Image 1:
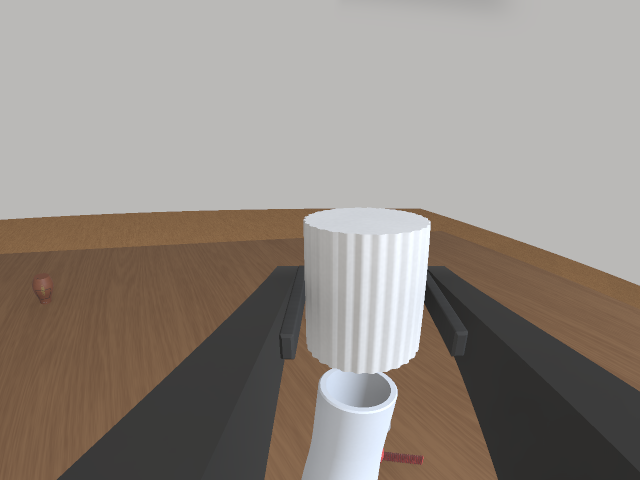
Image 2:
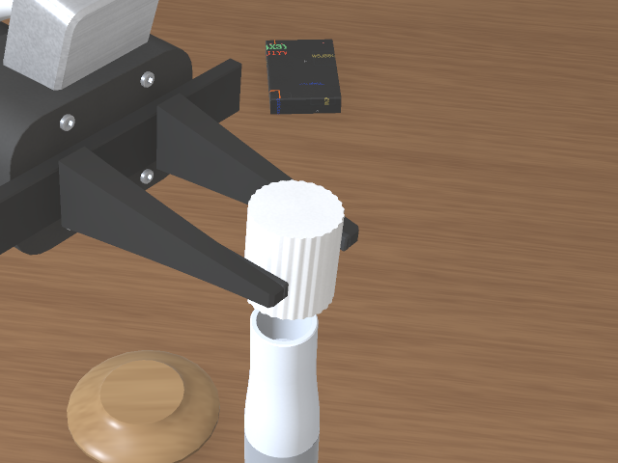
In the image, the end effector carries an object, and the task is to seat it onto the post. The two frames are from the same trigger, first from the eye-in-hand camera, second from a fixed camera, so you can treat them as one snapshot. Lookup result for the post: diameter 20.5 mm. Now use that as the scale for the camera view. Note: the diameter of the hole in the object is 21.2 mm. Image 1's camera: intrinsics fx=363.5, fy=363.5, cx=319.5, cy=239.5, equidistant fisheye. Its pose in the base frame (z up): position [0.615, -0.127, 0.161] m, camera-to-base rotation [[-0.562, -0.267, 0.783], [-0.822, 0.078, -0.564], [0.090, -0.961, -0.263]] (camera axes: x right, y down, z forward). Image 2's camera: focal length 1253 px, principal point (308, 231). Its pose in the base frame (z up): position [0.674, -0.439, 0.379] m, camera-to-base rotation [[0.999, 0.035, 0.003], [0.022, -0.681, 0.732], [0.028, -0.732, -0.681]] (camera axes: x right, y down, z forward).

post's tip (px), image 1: (358, 386)
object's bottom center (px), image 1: (362, 341)
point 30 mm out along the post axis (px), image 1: (376, 278)
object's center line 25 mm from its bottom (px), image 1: (366, 240)
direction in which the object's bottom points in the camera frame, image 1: [0.01, 0.96, 0.26]
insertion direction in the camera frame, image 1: [-0.09, 0.96, 0.26]
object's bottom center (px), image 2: (288, 289)
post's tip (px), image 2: (284, 320)
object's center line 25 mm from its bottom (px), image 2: (295, 221)
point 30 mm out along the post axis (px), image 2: (285, 248)
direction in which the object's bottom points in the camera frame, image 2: [-0.08, 0.78, 0.62]
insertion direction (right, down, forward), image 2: [-0.03, 0.73, 0.68]
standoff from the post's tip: 13.3 mm
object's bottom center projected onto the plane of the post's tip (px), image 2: (287, 320)
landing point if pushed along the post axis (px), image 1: (355, 384)
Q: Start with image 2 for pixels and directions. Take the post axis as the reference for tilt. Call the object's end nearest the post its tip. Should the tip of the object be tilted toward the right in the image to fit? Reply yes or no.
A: yes
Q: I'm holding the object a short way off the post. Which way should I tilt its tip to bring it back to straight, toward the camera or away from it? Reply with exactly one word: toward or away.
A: away
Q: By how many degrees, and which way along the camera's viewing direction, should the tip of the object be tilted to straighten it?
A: 5° away from the camera
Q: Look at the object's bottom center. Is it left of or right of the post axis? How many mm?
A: right, 1.1 mm
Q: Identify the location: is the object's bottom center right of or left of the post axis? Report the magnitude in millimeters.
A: right, 1.1 mm
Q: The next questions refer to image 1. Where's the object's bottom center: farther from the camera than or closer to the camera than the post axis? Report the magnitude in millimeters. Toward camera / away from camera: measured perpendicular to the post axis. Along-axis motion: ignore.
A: farther, 0.6 mm
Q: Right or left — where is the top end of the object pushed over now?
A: It is pushed over to the left.
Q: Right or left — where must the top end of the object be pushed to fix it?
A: It must be pushed to the right.
